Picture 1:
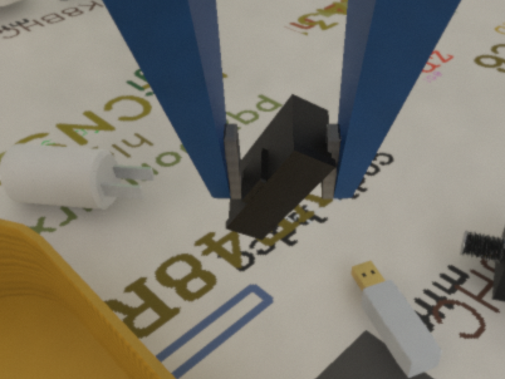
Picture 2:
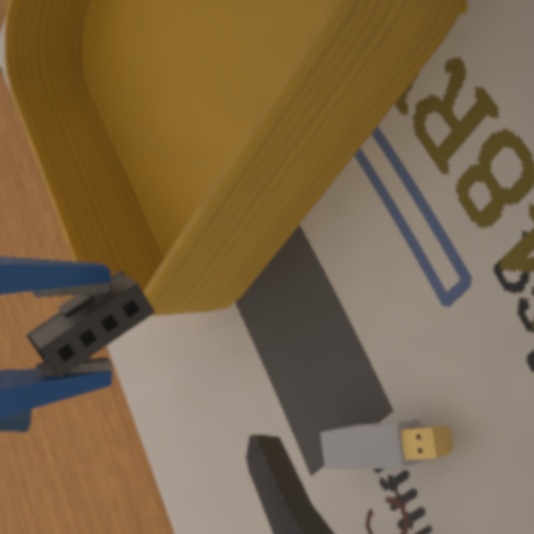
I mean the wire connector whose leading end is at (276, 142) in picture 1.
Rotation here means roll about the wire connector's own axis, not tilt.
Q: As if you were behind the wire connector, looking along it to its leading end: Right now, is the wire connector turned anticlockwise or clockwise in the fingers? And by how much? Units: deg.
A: Clockwise, 30 degrees
